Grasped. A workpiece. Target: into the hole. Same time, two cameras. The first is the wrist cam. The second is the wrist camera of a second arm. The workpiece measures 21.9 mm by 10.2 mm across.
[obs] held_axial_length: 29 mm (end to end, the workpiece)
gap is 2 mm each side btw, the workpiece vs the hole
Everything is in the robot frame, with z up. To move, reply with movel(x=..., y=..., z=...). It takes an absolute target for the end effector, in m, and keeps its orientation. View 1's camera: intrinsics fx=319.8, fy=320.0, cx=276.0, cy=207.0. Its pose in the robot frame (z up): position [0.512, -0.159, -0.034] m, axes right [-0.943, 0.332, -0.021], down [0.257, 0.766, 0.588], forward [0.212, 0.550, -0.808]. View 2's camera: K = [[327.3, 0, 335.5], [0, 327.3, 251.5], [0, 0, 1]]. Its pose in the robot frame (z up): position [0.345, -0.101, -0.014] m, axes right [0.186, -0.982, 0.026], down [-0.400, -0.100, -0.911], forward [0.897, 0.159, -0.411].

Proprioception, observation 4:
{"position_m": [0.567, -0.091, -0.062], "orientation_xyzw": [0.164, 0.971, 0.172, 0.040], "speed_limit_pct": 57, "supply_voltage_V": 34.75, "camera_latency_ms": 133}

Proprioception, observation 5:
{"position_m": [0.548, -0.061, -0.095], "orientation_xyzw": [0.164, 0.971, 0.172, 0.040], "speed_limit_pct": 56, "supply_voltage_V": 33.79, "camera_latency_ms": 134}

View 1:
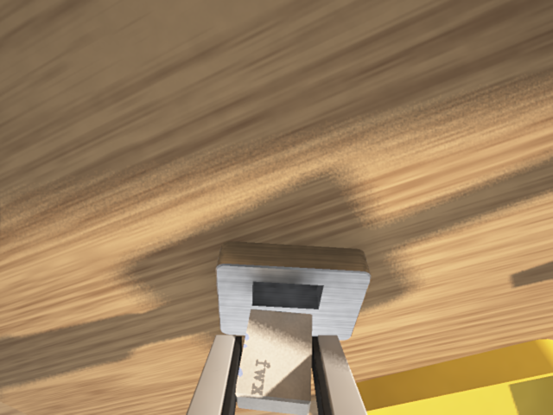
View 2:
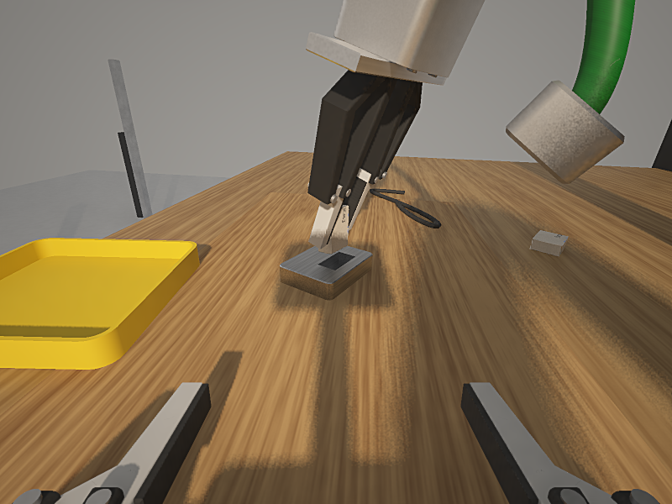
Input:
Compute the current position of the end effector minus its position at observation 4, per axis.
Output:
[-0.019, 0.030, -0.033]
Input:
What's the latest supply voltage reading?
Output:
33.79 V
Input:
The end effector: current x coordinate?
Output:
0.548 m
